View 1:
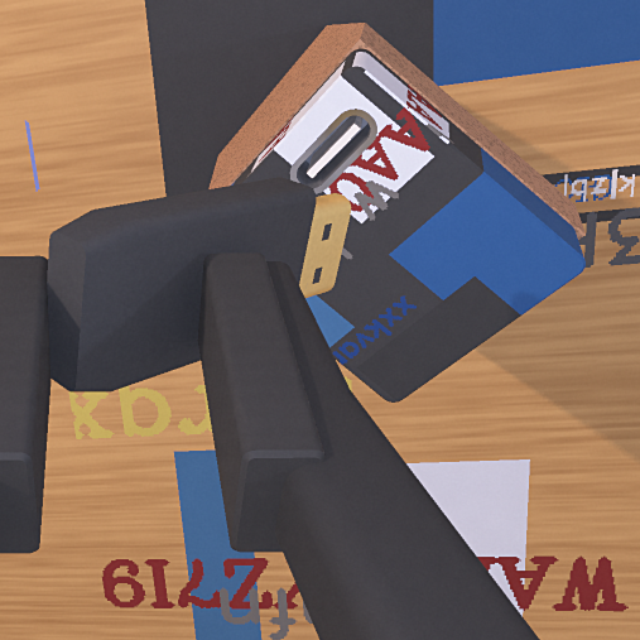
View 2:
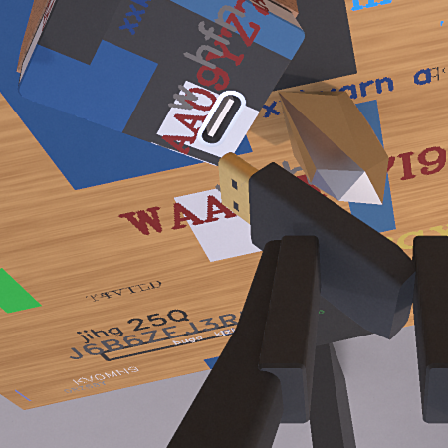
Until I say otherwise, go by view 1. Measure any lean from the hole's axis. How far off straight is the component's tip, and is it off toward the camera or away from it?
6°, away from the camera

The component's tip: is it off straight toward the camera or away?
Away, by 6°.

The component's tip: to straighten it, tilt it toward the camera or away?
Toward, by 6°.

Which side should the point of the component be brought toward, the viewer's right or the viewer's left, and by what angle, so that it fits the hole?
The viewer's left, 32°

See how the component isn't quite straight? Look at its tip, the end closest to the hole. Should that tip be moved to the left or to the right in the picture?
Left

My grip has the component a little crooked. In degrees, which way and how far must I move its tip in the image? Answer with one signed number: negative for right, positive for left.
32°

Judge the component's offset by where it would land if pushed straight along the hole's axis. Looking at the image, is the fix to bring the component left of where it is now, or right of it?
The fix is to bring it left.

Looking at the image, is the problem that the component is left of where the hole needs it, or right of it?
It's right of it.

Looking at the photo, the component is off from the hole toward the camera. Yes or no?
No

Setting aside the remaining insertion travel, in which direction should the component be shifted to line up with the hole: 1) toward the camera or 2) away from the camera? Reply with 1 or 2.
1

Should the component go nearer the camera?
Yes

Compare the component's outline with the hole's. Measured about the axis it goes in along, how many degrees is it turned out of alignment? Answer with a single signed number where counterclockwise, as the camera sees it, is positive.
+35 degrees
